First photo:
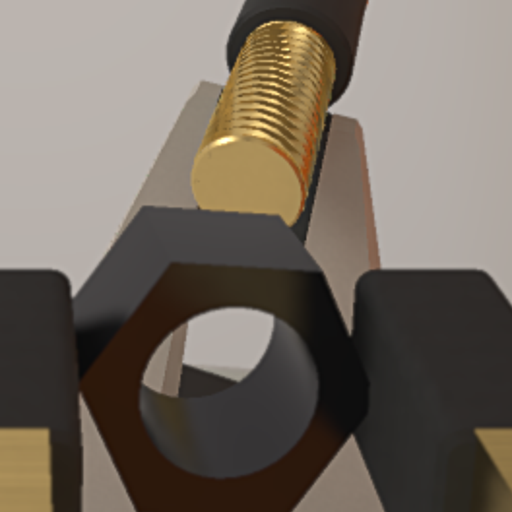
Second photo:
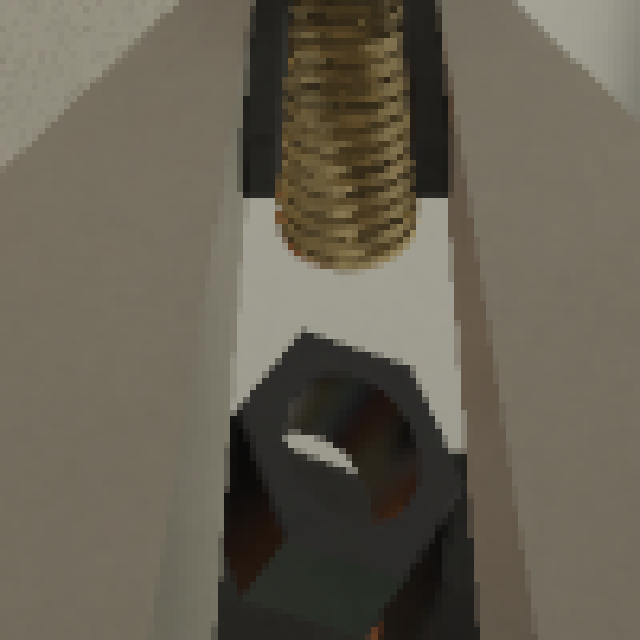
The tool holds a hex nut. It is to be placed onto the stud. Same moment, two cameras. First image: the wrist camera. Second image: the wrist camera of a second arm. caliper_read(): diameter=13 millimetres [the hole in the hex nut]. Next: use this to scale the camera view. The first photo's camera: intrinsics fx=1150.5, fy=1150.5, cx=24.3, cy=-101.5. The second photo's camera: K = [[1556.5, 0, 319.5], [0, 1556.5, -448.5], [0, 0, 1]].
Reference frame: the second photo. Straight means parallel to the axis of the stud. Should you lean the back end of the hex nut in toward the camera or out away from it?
toward
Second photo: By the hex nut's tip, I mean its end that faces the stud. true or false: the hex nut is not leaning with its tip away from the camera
true
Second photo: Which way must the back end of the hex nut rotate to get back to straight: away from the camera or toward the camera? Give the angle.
Toward the camera, 14.0°
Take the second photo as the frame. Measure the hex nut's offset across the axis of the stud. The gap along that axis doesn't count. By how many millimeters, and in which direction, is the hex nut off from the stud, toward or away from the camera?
3.0 mm away from the camera
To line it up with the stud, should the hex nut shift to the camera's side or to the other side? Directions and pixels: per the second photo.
the camera's side
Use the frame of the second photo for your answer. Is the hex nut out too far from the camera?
Yes
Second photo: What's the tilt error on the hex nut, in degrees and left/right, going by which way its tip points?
23.9° right
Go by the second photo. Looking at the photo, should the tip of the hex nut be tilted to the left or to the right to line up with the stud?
To the left.
